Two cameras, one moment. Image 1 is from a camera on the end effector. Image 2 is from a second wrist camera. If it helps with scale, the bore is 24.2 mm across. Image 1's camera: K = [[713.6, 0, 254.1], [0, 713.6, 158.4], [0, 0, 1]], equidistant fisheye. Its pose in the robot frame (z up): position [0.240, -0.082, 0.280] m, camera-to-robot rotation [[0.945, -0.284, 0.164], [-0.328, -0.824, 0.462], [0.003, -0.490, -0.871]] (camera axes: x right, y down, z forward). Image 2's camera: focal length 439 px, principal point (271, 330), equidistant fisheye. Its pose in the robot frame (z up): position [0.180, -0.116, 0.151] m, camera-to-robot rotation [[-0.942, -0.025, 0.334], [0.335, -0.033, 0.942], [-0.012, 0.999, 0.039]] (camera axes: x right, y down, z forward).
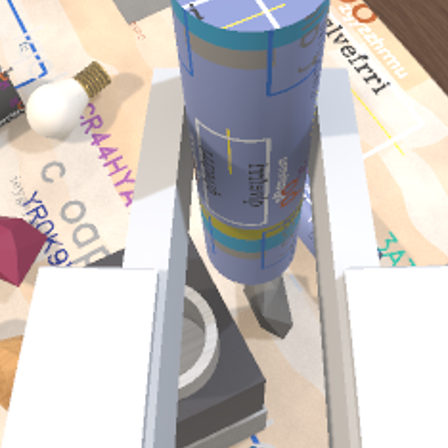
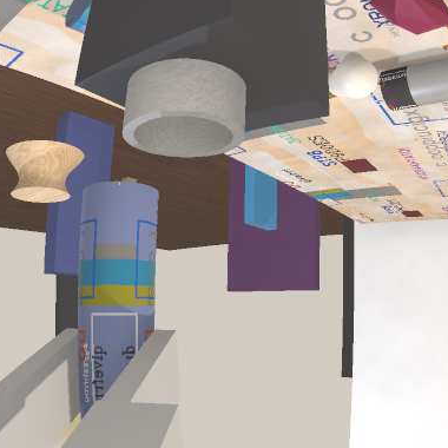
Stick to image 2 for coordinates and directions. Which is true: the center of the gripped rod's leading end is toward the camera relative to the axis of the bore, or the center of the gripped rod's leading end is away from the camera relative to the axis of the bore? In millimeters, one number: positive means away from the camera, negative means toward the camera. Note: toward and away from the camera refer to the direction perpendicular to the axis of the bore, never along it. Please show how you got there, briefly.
Image 2: leading end at (120, 192), bore at (183, 136)
Image 1: leading end at (251, 242), bore at (157, 334)
Let g be the gap along the axis, d the offset away from image 2's camera, and s the offset to the right in image 2
s ≈ -15.6 mm
In image 2 it looks 16.9 mm out along the axis: 0.92 g + 0.38 d + 0.03 s = 16.9
In image 1 it looks 30.7 mm across the axis (right is positive): 0.69 d - 0.72 s = 30.7
Solving: g = 7.2 mm, d = 28.2 mm
Answer: 28.2
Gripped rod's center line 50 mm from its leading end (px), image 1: (250, 139)
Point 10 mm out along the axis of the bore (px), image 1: (152, 323)
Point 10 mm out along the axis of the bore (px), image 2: (180, 175)
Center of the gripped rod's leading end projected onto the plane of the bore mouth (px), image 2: (122, 169)
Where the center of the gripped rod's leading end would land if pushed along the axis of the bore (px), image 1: (251, 252)

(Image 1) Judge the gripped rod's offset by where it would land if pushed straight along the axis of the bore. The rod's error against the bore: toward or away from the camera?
Away
